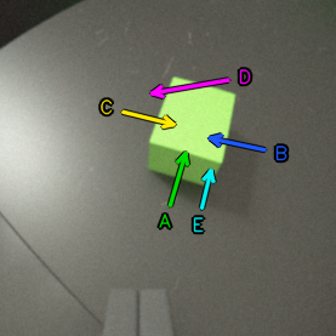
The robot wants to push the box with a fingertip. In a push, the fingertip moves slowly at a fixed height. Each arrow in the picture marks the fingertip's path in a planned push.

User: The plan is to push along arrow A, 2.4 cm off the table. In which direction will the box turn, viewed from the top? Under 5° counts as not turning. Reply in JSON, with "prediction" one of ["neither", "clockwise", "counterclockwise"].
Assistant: {"prediction": "neither"}
